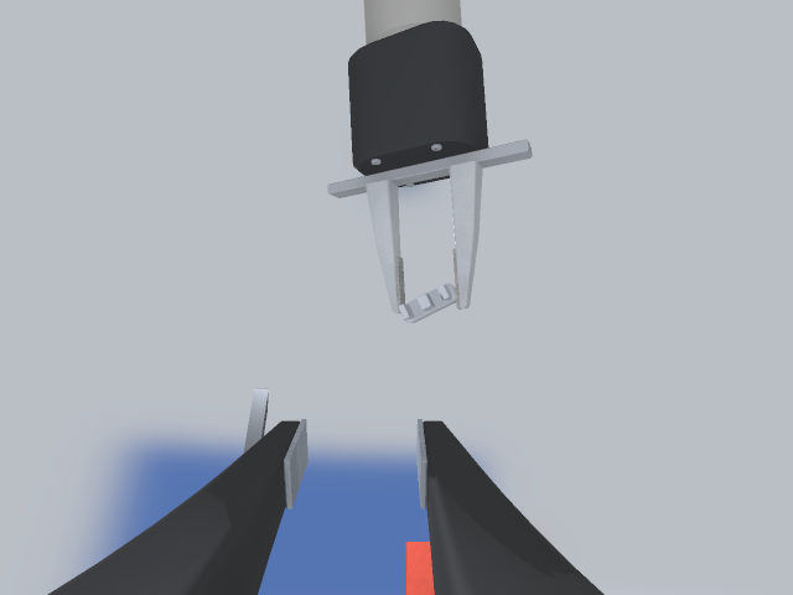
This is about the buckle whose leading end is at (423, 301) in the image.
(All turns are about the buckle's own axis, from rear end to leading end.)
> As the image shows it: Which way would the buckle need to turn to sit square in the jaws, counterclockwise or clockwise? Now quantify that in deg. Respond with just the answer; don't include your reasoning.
22° clockwise
